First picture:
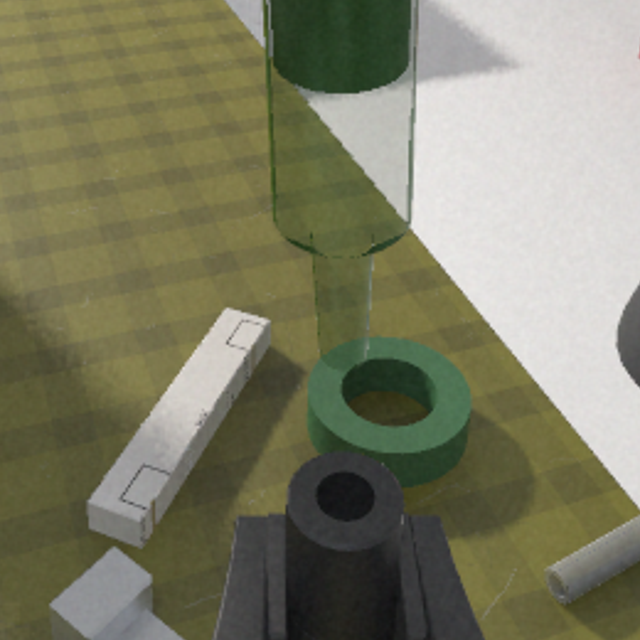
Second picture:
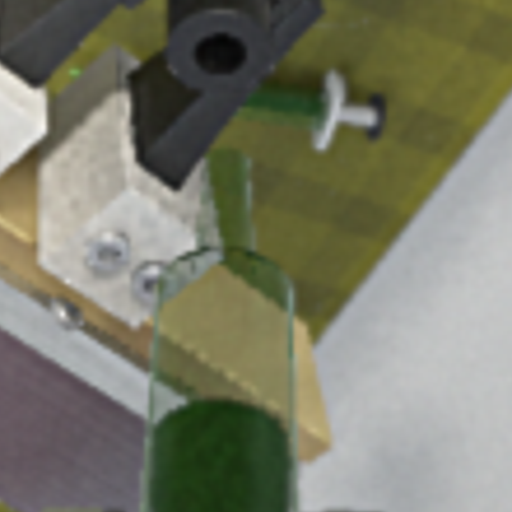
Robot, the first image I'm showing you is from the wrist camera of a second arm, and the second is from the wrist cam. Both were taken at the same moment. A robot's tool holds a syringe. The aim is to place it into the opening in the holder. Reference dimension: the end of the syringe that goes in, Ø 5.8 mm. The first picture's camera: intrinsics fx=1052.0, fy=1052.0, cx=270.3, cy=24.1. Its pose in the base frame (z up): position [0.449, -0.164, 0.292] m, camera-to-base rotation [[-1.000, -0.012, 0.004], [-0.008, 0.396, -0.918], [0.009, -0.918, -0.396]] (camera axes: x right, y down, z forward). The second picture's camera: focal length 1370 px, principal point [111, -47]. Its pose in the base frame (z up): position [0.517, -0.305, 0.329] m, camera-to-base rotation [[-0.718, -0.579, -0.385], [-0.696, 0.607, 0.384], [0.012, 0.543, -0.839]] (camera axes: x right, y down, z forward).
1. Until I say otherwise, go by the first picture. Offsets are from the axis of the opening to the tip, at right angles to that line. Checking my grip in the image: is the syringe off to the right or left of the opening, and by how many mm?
Left, 0.8 mm
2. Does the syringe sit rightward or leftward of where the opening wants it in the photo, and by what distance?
Leftward, 0.8 mm
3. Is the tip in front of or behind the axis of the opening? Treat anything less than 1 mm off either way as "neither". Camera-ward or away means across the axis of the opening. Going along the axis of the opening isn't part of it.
neither
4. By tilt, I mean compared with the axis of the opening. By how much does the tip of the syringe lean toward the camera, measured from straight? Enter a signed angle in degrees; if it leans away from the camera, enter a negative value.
-3°
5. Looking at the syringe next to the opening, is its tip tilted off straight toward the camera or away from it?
Its tip is tilted off away from the camera.
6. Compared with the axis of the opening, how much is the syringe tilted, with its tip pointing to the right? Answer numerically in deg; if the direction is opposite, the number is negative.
+2
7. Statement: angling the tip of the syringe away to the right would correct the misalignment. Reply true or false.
false
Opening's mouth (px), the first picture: [345, 495]
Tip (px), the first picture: [343, 352]
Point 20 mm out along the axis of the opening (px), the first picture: [351, 350]
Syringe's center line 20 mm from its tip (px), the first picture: [341, 187]
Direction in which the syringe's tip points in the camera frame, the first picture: [0.04, 0.88, 0.47]
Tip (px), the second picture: [226, 163]
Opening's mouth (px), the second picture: [220, 54]
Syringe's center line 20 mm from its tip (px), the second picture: [223, 316]
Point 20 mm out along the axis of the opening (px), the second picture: [227, 176]
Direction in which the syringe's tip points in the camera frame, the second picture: [0.08, -0.57, 0.82]
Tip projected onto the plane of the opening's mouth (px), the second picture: [219, 47]
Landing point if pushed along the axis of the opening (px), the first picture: [337, 491]
